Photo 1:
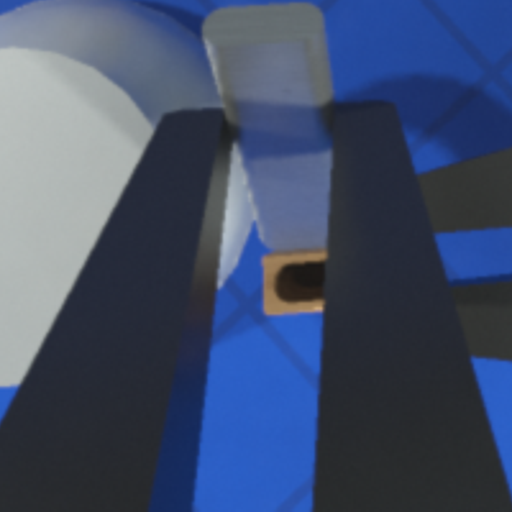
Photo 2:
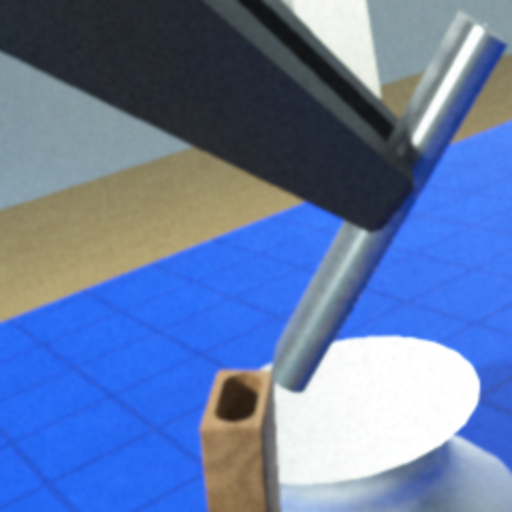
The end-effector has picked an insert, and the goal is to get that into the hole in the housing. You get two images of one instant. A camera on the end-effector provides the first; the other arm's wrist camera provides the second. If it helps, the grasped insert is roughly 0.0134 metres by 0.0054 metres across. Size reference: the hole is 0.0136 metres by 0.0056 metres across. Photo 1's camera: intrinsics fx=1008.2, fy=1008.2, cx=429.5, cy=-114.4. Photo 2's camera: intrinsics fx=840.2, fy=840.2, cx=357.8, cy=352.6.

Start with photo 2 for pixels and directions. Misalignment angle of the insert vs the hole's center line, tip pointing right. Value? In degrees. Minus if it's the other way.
-28
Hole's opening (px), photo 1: (318,280)
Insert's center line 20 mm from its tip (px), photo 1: (291,160)

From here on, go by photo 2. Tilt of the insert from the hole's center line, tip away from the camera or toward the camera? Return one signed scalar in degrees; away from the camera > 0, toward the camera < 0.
5

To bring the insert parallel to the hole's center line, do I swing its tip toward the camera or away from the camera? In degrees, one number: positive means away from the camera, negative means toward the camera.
-5
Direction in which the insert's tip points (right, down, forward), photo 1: [0.01, 0.70, 0.71]
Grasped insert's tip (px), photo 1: (306,230)
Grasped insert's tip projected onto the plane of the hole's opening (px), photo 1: (309,229)

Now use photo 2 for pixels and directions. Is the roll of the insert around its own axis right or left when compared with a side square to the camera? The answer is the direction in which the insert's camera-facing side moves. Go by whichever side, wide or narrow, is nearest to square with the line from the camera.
Right
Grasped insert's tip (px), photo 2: (290,366)
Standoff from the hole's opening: 4.2 mm
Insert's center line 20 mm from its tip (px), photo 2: (359,245)
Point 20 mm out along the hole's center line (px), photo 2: (228,261)
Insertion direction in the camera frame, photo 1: [0.00, 0.28, 0.96]
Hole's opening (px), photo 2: (238,396)

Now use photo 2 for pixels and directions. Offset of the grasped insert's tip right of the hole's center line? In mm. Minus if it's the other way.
7.4

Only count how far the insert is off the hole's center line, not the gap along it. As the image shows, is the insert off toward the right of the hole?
Yes
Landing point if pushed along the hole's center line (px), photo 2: (291,392)
